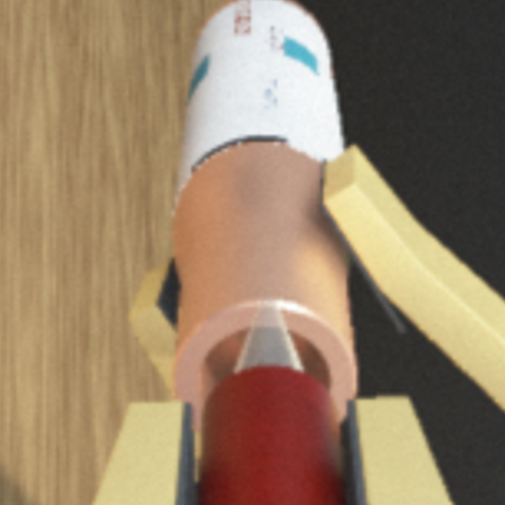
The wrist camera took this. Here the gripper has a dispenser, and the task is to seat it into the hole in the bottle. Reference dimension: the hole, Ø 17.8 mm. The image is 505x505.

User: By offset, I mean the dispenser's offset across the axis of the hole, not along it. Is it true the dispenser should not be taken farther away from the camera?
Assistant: No
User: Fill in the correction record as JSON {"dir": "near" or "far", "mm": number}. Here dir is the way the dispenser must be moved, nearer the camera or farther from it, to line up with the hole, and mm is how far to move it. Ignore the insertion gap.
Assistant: {"dir": "far", "mm": 14}
